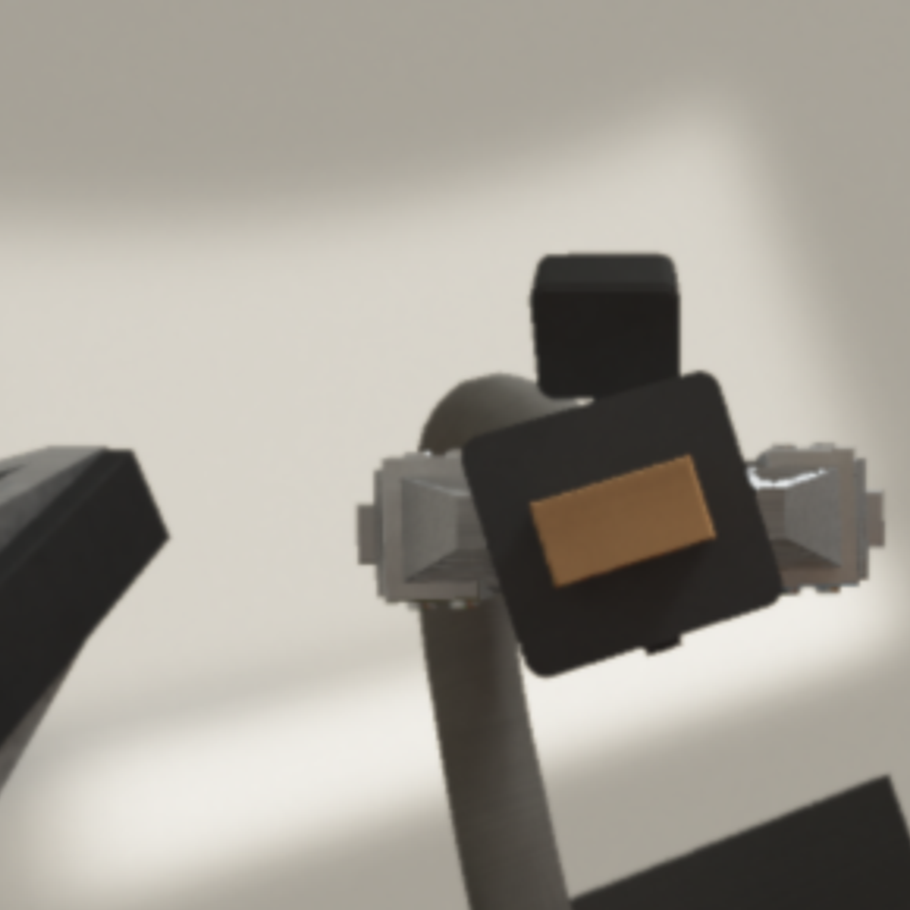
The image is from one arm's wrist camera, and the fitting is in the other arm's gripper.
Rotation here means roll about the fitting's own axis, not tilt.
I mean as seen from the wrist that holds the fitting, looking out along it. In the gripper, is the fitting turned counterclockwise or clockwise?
Clockwise
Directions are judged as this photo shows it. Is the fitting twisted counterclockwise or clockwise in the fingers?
Counterclockwise
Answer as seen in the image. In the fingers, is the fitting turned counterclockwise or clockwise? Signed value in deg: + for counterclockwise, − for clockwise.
+16
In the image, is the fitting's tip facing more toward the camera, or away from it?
Toward
